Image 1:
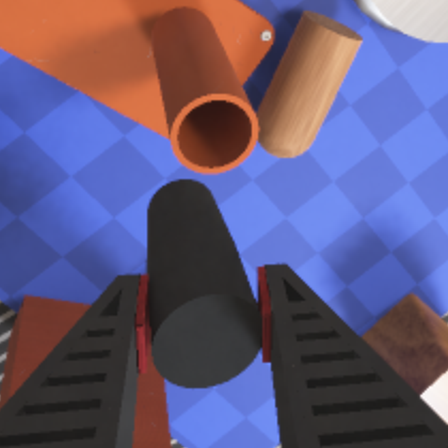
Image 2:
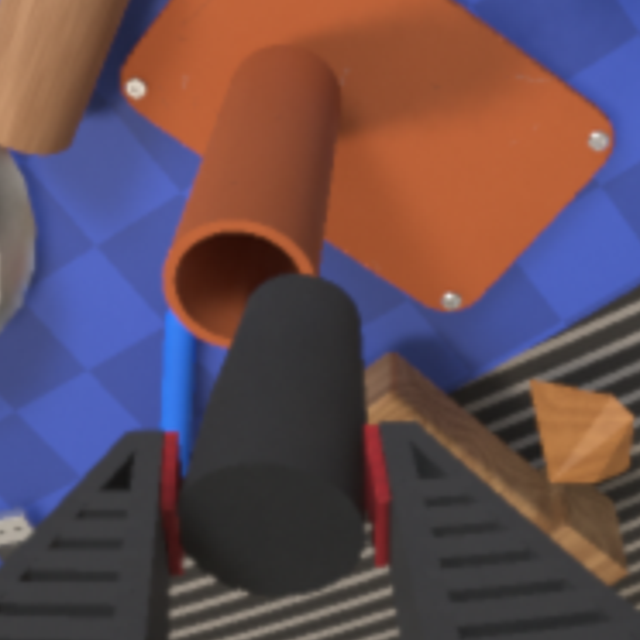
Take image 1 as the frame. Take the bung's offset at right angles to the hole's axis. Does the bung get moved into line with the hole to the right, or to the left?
right
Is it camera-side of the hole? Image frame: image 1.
No.
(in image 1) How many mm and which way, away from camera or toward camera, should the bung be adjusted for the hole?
5.2 mm toward the camera.
